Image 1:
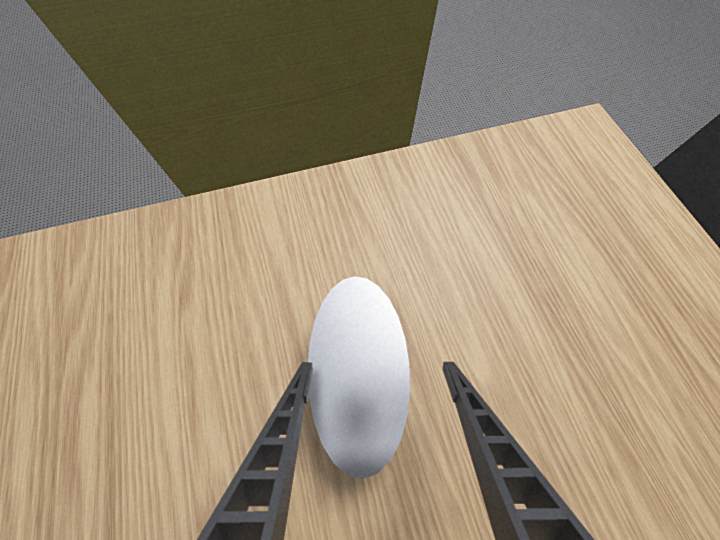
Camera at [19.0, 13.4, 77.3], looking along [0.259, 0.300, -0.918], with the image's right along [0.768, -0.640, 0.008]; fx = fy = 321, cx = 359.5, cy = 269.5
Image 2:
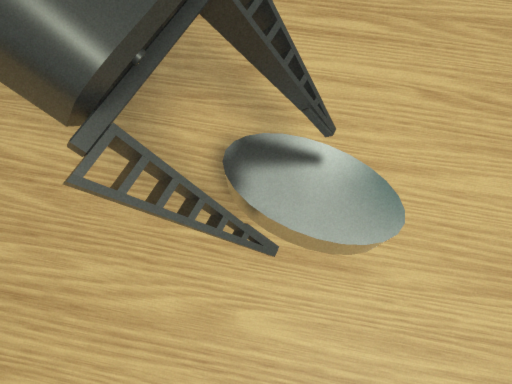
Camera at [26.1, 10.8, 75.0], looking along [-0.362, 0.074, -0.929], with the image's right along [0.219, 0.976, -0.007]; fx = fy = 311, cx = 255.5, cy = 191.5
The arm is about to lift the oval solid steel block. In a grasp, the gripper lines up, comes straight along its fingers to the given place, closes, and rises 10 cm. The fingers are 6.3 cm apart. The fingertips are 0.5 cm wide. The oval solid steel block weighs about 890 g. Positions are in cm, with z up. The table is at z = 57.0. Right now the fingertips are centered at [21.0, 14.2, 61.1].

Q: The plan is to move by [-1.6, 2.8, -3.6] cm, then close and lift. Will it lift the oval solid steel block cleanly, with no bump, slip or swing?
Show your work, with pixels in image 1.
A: Open fingertips: [270, 354] and [375, 353]
Their height above the table: 0.5 cm
Way in: a finger hits the oval solid steel block at [387, 405].
Answer: No.
